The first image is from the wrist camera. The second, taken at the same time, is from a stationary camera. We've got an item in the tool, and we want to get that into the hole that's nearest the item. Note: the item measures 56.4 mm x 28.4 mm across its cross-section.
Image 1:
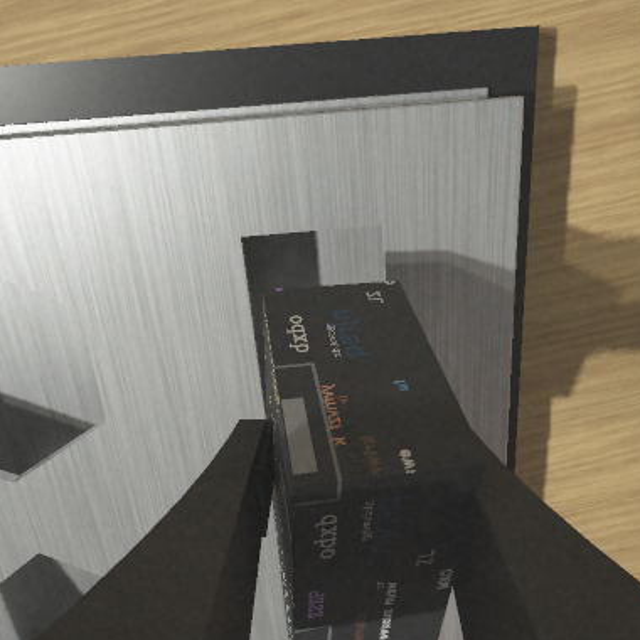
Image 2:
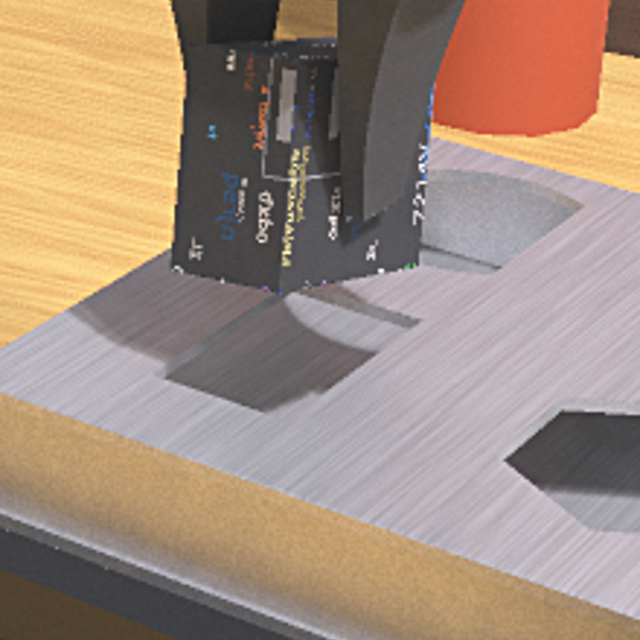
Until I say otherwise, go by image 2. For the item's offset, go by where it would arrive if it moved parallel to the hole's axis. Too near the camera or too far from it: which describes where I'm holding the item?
Too far from it.
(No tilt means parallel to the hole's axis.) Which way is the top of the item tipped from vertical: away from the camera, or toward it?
away
